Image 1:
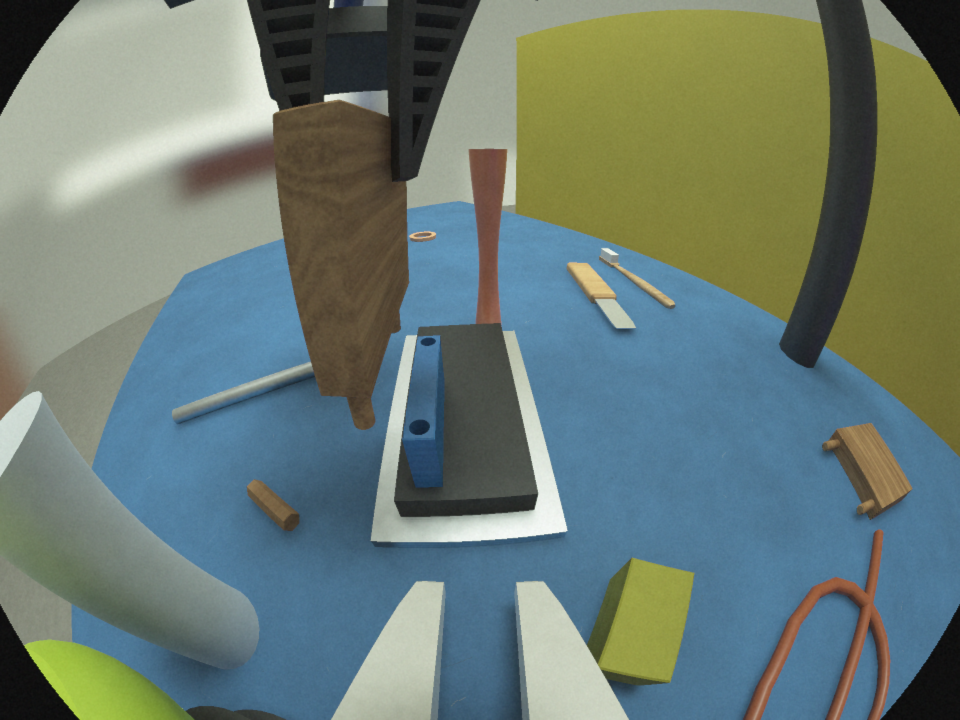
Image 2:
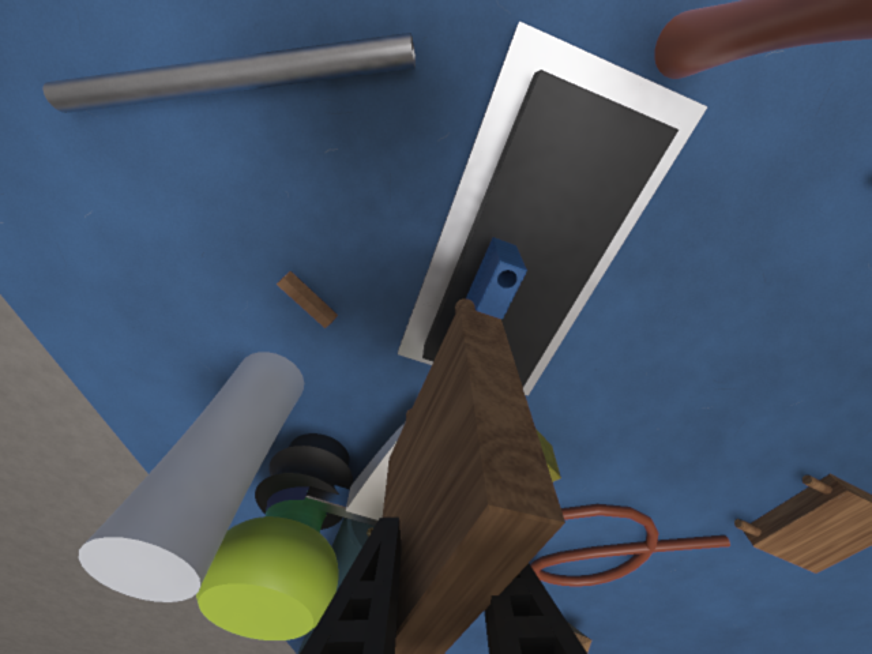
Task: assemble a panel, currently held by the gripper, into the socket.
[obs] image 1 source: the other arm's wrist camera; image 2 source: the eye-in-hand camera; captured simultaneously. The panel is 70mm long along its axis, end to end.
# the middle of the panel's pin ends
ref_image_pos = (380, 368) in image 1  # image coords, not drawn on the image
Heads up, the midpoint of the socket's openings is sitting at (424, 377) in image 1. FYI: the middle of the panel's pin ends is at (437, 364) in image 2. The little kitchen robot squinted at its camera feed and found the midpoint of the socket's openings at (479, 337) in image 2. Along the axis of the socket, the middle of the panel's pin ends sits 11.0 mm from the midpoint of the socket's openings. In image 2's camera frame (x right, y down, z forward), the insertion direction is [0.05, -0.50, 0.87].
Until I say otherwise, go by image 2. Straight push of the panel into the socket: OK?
No. Swing the panel's tail end 3° left, pivoting on its leading end. Move the panel 14 mm right and 4 mm closer to the camera. Then guide it straight in.

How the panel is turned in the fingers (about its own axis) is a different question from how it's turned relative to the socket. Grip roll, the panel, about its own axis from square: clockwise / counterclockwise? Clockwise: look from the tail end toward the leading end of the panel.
Clockwise

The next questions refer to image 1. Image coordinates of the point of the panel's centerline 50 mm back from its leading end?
(363, 199)

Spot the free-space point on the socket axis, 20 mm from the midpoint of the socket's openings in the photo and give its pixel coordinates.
(417, 326)

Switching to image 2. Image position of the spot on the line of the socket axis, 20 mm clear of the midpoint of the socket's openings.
(482, 372)

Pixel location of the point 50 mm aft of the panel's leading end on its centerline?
(441, 506)

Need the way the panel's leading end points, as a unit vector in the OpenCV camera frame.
[-0.01, -0.52, 0.86]

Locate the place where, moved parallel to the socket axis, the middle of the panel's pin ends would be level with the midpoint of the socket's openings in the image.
(438, 346)

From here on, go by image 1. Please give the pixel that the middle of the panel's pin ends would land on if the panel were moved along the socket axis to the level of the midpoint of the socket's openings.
(387, 395)

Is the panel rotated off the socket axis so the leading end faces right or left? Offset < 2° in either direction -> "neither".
Left

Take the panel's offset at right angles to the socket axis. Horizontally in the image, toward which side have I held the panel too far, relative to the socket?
The left.

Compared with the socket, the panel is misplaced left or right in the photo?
Left

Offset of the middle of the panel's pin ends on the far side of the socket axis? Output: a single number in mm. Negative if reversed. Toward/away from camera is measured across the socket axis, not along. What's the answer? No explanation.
-6

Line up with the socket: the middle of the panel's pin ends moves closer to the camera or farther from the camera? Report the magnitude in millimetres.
Farther, 6 mm
